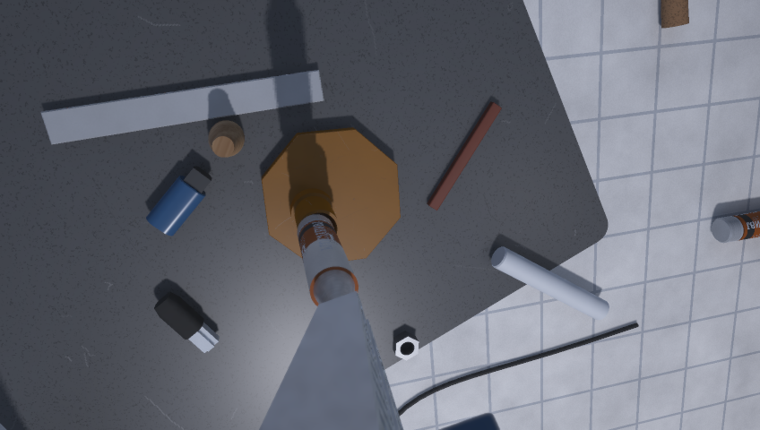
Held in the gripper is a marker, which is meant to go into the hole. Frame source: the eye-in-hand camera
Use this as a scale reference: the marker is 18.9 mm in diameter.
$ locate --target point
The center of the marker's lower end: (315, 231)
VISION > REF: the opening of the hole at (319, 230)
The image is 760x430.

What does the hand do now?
Shift the marker 2.2 mm right and 3.3 mm to the far side. Then guide it straight in.

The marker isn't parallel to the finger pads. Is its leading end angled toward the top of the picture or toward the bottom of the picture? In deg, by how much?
0°
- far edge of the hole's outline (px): (324, 246)
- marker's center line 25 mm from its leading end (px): (320, 247)
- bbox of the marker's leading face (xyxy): [299, 215, 331, 246]
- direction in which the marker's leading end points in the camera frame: [-0.21, -0.28, 0.94]
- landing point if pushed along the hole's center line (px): (313, 225)
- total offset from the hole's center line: 4.0 mm
